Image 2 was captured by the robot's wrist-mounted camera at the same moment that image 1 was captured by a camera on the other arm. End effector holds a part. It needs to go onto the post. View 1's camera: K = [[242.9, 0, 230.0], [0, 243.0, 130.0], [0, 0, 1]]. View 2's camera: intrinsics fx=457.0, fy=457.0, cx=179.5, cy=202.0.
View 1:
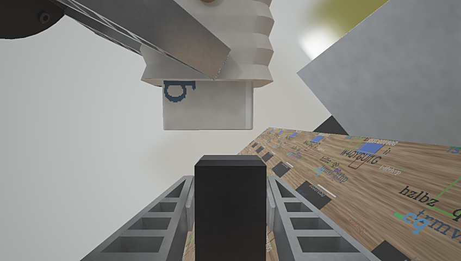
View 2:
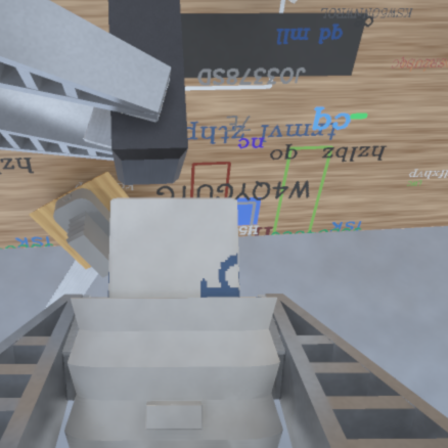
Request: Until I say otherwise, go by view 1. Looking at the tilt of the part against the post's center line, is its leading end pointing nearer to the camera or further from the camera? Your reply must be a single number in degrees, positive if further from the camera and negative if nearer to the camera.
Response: 2.8

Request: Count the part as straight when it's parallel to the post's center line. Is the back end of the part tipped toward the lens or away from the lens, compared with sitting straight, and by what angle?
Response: Toward the lens, 2.8°

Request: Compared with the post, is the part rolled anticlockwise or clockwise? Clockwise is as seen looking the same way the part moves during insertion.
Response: anticlockwise

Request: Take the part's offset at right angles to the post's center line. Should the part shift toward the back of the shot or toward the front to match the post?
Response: Toward the front
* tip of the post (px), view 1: (230, 157)
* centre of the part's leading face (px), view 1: (209, 127)
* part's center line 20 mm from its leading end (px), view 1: (208, 74)
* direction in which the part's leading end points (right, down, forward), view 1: [0.00, 1.00, 0.09]
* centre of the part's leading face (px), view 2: (174, 213)
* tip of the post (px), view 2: (149, 173)
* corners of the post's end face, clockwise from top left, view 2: (121, 160), (179, 158), (172, 183), (125, 185)
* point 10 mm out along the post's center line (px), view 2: (151, 217)
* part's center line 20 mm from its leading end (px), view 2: (174, 316)
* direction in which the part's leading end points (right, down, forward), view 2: [0.00, -0.98, 0.20]
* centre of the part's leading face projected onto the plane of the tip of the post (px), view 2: (171, 162)
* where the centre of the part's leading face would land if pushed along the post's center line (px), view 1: (209, 155)
